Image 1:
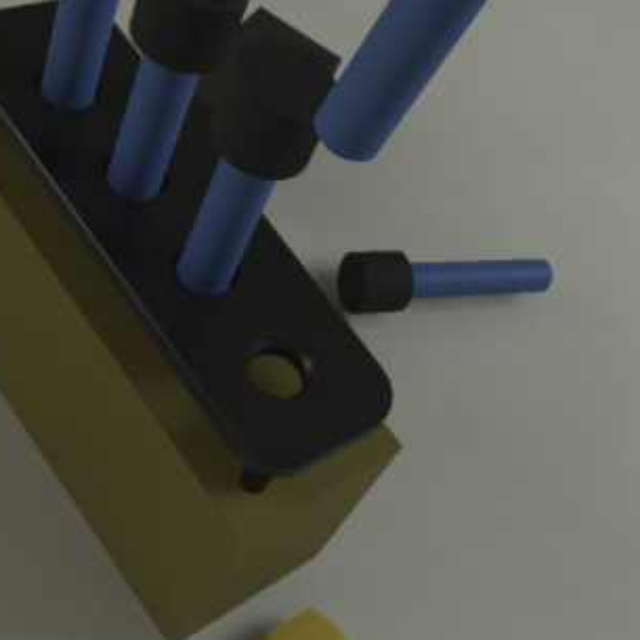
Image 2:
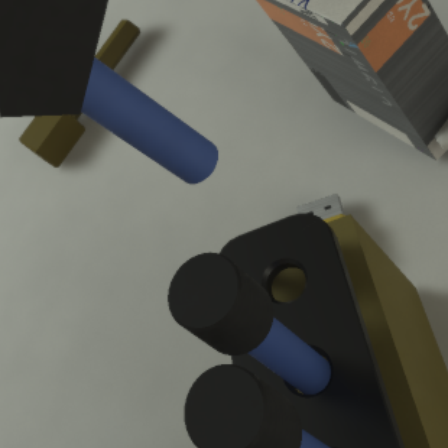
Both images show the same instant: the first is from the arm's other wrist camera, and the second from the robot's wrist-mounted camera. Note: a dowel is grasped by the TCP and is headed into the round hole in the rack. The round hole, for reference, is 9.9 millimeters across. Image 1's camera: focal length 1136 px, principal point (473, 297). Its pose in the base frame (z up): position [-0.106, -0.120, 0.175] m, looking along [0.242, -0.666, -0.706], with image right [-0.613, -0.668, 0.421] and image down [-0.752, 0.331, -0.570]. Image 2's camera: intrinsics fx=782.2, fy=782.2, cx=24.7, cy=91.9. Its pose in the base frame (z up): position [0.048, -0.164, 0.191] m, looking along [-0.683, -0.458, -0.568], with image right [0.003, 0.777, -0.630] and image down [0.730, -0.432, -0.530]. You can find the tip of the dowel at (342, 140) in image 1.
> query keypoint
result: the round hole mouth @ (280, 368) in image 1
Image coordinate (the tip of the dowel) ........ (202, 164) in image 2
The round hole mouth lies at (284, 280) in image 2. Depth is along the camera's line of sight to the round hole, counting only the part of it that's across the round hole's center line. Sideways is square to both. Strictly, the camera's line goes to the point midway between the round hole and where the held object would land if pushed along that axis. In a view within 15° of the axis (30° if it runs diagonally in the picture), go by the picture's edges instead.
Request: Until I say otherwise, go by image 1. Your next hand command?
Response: Swing the dowel's tail end 5.7° left and 6.3° towards the camera, pivoting on its tip. Shift the dowel 7.7 mm right and 6.2 mm away from the camera. Then slide it straight in.
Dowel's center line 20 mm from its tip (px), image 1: (420, 25)
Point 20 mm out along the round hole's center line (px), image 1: (318, 300)
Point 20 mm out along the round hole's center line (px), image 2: (245, 246)
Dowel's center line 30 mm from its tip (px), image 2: (95, 89)
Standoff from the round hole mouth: 57.2 mm
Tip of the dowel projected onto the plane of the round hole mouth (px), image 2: (324, 281)
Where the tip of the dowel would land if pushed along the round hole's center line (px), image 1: (223, 373)
